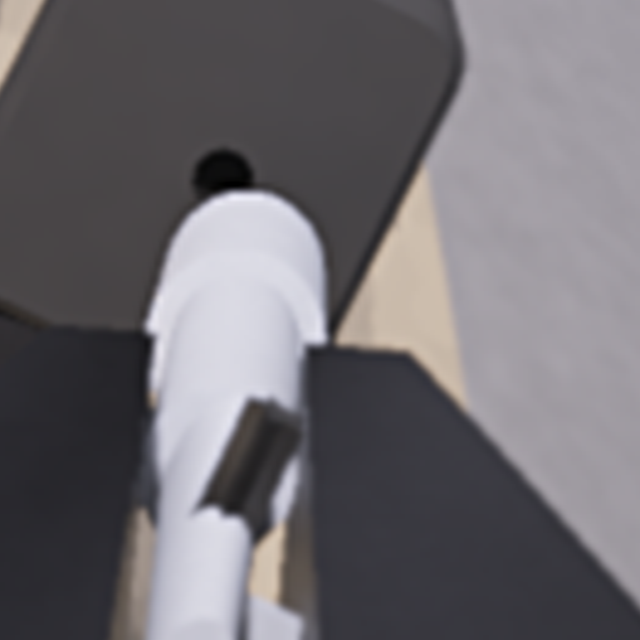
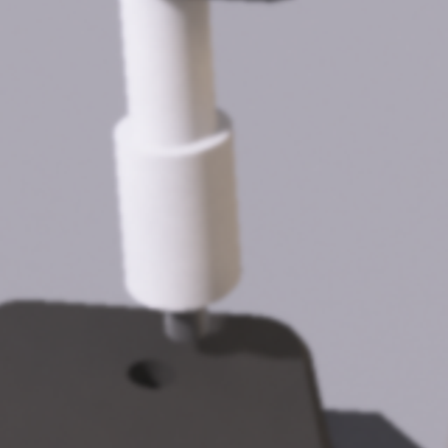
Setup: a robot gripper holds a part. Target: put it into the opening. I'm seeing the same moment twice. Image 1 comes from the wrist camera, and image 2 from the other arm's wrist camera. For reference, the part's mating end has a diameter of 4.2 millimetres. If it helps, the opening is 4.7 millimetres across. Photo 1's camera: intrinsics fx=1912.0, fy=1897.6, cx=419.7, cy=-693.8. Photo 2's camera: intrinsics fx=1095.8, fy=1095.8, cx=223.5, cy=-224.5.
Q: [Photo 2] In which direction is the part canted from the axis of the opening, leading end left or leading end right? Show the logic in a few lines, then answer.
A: Leading end at [187, 329]
30 mm back along its center line: [167, 35]
If it were straight, that would be at [215, 25]
The difference has a component of 47.0 px left
At about 10.48 px/mm, that's 47.0 / 10.48 = 4.5 mm
Its back end leans asin(4.5 / 30) = 9° that way, so its leading end points right
Answer: Right

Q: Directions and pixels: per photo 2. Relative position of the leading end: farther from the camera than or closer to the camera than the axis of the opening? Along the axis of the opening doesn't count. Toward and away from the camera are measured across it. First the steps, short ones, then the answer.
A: Photo 2: leading end at [187, 329], opening at [151, 374]
Photo 1: leading end at [247, 255], opening at [222, 179]
Let g be the gap along the axis, d the offset away from photo 2's camera, and s the offset to the right in photo 2
s ≈ 3.0 mm
In photo 2 it looks 4.0 mm out along the axis: 0.86 g + 0.51 d - 0.01 s = 4.0
In photo 1 it looks 2.3 mm across the axis (right is positive): 0.91 d - 0.42 s = 2.3
Solving: g = 2.4 mm, d = 3.9 mm
Answer: Farther

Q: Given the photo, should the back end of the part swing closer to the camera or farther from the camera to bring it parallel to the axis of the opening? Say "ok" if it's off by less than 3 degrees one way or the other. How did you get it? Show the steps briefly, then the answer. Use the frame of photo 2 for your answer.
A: If it were straight, the part would be seen about 61° from end-on
It's seen about 56° from end-on
Its back end leans 61 - 56 = 5° closer to the camera, so its leading end points farther from the camera
Answer: Farther
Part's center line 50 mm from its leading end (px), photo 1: [208, 534]
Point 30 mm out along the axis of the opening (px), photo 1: [203, 391]
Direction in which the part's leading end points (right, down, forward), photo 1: [-0.05, 0.22, 0.98]
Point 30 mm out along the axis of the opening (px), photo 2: [180, 59]
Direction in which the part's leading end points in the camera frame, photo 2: [0.06, 0.99, 0.13]
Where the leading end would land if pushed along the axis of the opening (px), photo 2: [185, 353]
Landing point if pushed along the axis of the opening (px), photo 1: [248, 240]

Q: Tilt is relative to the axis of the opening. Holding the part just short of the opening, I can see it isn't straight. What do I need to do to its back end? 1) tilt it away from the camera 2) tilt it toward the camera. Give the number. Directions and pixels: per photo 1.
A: 1
